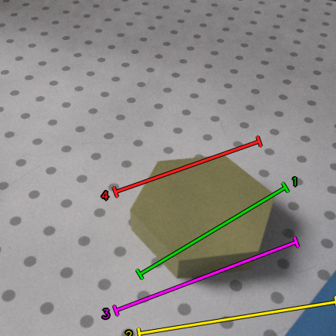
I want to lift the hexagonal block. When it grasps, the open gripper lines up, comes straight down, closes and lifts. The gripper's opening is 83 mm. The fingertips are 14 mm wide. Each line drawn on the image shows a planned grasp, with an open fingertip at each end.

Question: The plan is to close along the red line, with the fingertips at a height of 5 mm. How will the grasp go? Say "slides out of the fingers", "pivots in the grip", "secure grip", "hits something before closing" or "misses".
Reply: slides out of the fingers
